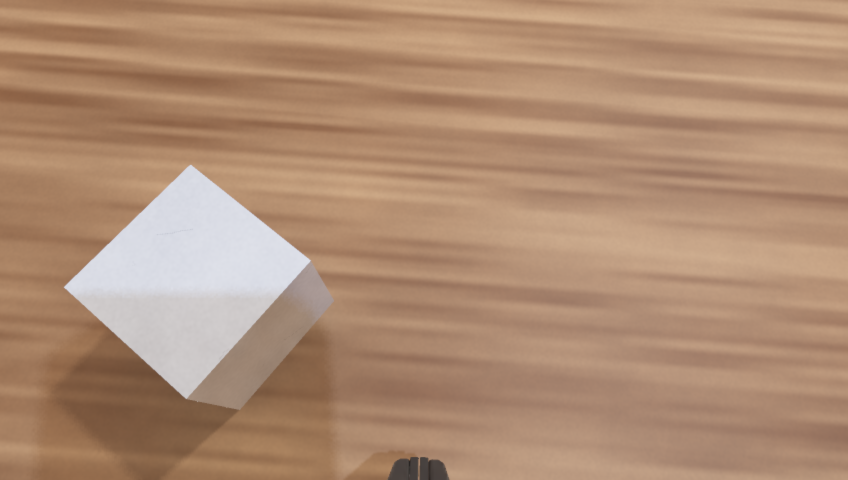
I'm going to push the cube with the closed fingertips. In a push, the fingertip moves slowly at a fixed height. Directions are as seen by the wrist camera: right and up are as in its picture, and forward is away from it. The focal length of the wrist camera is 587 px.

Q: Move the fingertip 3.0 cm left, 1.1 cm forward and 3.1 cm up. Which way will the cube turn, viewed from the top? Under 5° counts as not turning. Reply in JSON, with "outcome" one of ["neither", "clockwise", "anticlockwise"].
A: {"outcome": "anticlockwise"}
